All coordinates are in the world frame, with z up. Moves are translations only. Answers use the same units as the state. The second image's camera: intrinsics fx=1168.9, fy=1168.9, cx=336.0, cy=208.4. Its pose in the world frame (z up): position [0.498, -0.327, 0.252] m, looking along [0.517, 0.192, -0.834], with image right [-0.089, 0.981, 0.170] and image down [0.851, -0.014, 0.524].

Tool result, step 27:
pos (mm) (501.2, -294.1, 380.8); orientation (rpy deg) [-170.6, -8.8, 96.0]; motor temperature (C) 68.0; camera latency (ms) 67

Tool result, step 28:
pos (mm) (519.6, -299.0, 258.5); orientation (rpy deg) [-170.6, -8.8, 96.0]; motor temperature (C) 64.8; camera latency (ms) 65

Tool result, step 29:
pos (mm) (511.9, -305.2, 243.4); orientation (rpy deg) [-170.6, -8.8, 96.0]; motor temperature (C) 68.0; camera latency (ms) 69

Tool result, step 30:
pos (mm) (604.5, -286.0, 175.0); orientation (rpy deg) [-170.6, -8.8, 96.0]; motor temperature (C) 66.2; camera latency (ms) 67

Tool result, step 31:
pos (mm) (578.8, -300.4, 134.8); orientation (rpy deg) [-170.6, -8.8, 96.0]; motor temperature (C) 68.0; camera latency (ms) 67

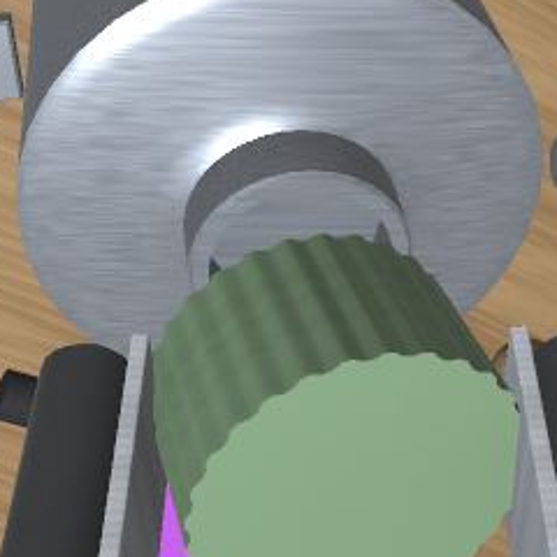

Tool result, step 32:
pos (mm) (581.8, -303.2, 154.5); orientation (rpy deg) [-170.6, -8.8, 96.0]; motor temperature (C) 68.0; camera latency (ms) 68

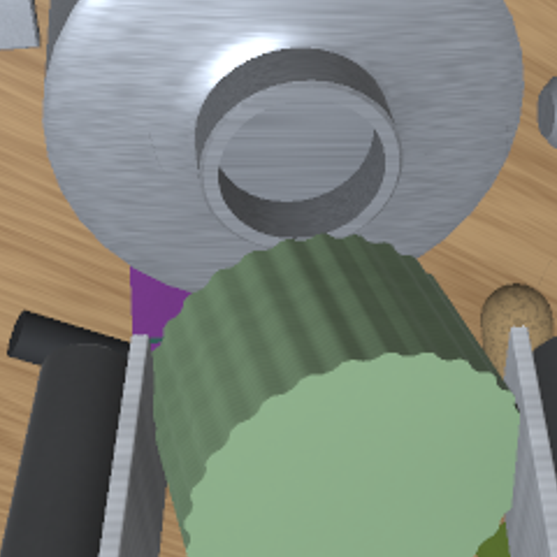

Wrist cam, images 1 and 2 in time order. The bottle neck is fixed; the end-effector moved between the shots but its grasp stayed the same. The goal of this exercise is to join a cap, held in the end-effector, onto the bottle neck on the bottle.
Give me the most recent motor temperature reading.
68.0 C
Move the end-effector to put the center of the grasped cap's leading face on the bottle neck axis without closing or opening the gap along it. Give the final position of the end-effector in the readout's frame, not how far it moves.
(584.6, -297.0, 154.3)
